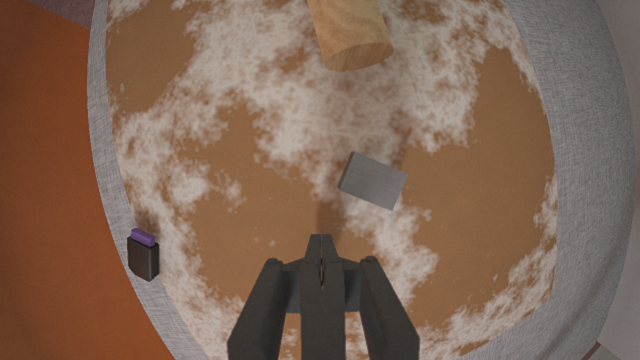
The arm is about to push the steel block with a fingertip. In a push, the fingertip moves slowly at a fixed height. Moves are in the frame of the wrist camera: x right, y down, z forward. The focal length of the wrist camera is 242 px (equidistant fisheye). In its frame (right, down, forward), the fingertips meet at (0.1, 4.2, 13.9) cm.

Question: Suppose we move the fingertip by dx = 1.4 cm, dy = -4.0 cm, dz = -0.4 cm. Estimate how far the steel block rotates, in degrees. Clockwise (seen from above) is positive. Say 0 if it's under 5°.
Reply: 39
